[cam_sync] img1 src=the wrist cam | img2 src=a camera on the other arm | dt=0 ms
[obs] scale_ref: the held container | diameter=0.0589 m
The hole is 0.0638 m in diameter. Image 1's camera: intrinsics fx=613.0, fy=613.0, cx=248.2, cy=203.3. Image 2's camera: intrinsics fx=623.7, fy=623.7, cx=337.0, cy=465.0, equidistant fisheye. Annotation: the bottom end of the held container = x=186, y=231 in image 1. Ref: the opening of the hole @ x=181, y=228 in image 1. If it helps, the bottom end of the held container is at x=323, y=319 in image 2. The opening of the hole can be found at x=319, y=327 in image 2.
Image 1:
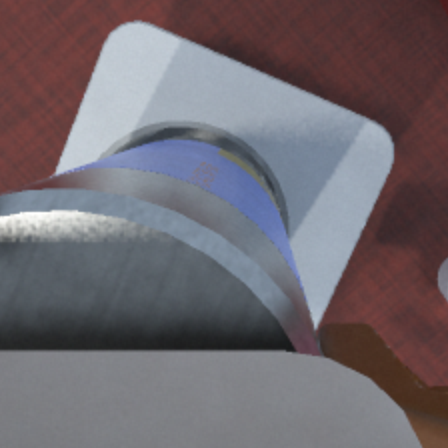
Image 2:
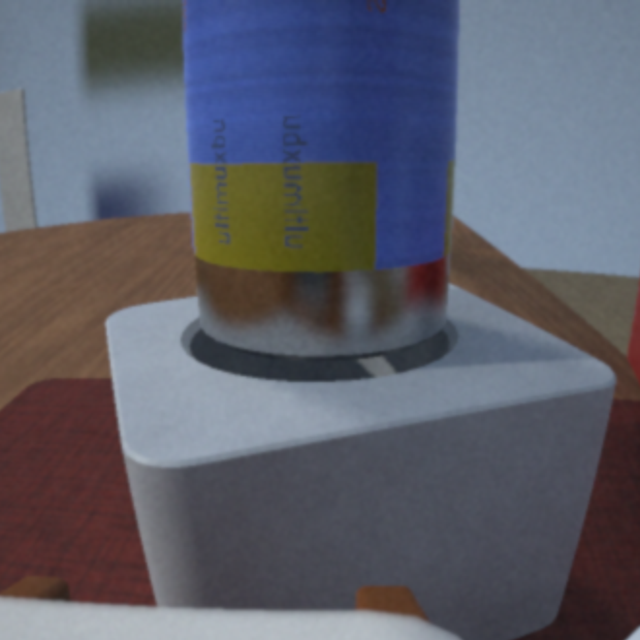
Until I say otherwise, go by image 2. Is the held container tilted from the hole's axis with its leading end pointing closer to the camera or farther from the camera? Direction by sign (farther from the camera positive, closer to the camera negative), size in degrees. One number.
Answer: 0

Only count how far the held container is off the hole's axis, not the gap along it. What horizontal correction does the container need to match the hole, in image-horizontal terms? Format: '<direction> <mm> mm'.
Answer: left 0.9 mm

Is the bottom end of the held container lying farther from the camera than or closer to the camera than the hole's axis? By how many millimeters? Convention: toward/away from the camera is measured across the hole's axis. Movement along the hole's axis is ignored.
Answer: 1.6 mm closer

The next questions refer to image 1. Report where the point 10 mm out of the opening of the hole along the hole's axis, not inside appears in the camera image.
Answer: x=178, y=235

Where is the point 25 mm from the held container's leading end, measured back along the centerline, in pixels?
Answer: x=177, y=249

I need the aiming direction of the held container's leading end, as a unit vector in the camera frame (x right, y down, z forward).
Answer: [0.00, -0.15, 0.99]

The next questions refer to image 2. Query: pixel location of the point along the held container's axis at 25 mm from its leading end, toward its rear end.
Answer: x=322, y=217

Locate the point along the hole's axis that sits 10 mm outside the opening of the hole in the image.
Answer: x=318, y=287

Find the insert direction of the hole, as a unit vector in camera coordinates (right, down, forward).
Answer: [0.00, 0.85, 0.52]

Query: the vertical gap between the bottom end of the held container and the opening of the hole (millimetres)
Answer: 2.4

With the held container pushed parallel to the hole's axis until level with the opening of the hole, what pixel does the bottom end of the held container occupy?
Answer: x=323, y=329

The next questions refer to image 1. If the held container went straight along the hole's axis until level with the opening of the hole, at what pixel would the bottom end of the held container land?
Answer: x=187, y=230

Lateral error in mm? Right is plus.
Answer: 1.8 mm
